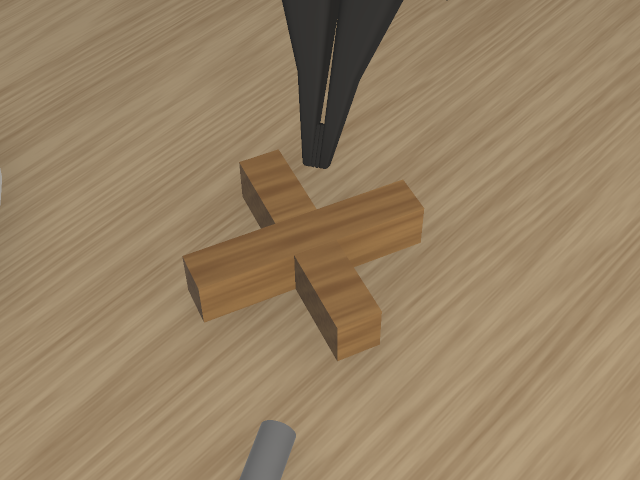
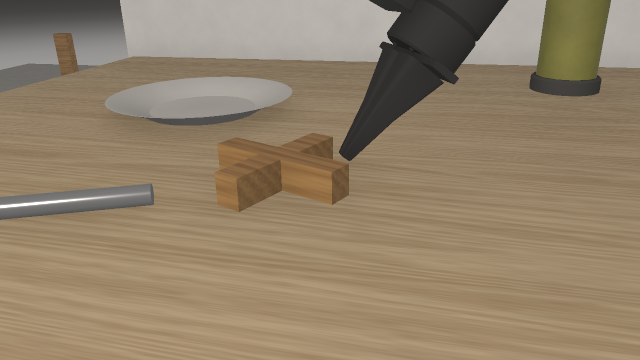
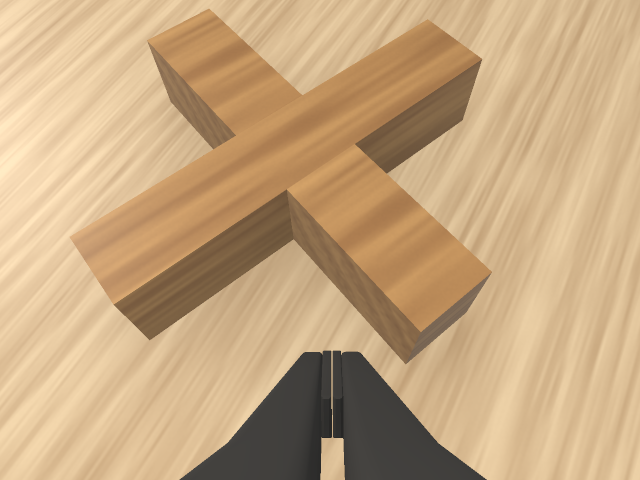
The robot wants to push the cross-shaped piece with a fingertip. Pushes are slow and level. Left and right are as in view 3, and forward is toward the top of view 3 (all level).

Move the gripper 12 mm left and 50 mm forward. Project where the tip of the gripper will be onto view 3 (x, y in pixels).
(287, 187)

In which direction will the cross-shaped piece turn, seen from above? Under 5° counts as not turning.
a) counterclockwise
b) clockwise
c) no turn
c
